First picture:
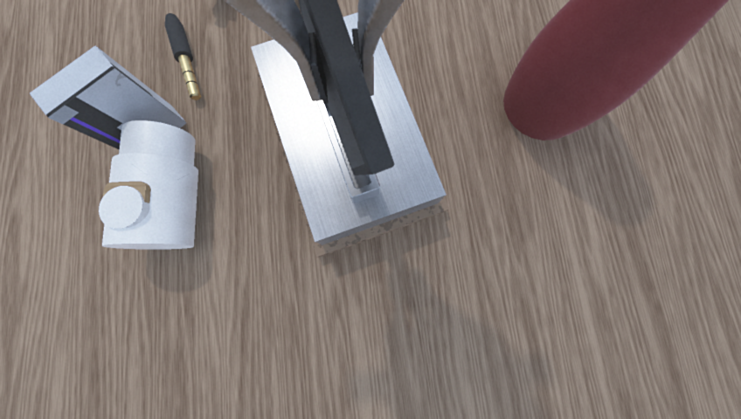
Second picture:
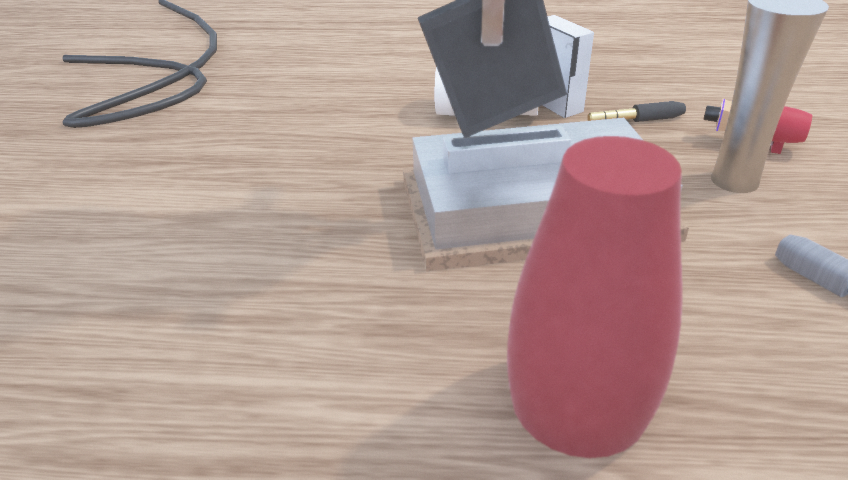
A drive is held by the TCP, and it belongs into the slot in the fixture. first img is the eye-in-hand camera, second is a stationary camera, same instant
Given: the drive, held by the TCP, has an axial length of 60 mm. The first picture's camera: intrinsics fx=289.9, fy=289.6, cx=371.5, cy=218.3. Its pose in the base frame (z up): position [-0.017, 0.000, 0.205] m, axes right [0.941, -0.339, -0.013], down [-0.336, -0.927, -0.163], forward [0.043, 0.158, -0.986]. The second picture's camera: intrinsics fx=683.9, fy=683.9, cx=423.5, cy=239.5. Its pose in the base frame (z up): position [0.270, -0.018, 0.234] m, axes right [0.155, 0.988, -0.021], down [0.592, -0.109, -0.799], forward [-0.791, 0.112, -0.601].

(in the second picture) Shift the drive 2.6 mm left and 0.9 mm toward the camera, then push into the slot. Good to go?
Not yet. Tilt the drive's back end 18 degrees right and 8 degrees away from the camera, pivoting on its bottom. Then make that move, and slide it straight in.
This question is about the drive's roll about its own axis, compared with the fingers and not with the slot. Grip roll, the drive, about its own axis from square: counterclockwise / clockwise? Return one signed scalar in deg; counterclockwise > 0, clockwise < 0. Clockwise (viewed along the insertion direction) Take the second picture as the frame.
15
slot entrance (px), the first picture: [345, 135]
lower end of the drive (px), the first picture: [339, 117]
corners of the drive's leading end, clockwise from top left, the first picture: [309, 59], [324, 54], [367, 170], [353, 176]
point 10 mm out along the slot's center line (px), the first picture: [342, 125]
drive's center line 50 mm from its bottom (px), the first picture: [343, 79]
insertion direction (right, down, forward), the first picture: [0.01, 0.16, 0.99]
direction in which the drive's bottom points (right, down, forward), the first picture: [-0.13, -0.14, 0.98]
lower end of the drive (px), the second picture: [513, 113]
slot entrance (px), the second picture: [506, 137]
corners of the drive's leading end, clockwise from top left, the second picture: [461, 132], [562, 88], [567, 94], [464, 138]
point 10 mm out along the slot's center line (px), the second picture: [507, 118]
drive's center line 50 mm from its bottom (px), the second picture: [482, 16]
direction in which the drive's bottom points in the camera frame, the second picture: [0.34, 0.70, 0.63]
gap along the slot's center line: 12.1 mm
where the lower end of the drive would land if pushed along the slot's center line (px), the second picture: [512, 136]
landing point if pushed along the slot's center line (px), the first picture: [342, 130]
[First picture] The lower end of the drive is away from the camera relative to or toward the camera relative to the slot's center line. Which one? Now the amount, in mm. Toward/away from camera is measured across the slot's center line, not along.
away, 2.7 mm
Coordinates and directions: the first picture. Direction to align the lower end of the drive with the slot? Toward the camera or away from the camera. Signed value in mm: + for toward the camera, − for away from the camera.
2.7
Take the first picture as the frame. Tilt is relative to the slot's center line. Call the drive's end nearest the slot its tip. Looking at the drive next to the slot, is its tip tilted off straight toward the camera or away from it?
Its tip is tilted off away from the camera.
